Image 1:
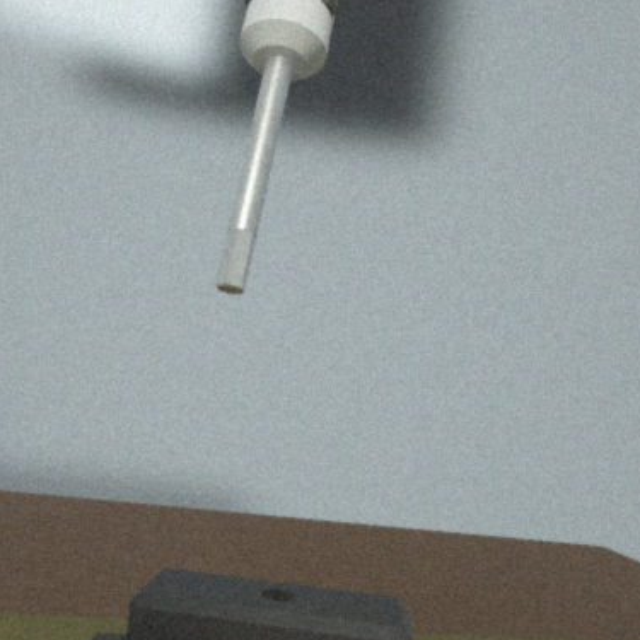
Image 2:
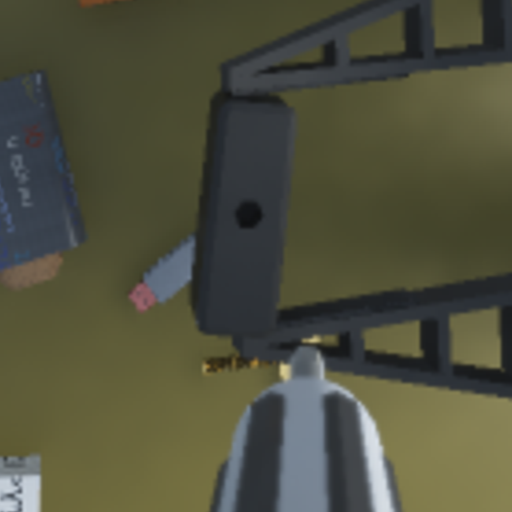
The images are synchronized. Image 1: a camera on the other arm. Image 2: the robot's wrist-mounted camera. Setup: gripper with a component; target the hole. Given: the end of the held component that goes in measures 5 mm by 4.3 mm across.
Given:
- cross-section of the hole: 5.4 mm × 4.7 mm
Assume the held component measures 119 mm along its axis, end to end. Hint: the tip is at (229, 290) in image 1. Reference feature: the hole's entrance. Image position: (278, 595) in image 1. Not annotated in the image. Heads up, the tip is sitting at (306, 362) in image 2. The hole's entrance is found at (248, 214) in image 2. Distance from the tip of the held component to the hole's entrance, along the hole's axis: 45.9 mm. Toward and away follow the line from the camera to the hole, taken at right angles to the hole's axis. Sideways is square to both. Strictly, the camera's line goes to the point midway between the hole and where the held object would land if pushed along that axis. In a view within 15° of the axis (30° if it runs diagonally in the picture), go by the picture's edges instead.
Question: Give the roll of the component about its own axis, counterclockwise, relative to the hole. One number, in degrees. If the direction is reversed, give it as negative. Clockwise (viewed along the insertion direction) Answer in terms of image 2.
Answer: -1
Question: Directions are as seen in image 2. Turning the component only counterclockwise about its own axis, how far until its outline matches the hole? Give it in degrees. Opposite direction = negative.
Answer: 1
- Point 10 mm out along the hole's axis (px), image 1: (281, 525)
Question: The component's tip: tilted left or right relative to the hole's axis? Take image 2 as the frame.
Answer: Right
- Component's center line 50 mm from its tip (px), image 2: (306, 465)
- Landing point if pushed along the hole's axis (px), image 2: (261, 272)
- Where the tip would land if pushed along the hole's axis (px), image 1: (209, 594)
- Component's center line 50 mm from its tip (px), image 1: (285, 39)
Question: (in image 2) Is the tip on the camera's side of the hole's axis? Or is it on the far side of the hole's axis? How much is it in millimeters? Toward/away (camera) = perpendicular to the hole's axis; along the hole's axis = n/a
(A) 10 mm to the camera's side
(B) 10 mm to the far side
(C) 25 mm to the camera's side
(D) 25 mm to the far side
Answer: B
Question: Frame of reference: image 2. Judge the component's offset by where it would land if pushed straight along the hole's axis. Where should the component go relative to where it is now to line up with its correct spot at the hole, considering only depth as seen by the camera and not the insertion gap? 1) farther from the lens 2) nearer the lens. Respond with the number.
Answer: 2
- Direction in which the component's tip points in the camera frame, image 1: [-0.19, 0.93, -0.31]
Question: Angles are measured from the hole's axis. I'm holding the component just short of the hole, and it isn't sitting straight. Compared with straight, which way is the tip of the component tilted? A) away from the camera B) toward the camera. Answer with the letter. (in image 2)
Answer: A
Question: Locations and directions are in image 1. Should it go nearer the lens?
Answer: No
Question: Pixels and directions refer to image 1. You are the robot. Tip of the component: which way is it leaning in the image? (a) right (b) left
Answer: b
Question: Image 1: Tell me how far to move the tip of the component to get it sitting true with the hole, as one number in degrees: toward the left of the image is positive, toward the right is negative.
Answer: -8°
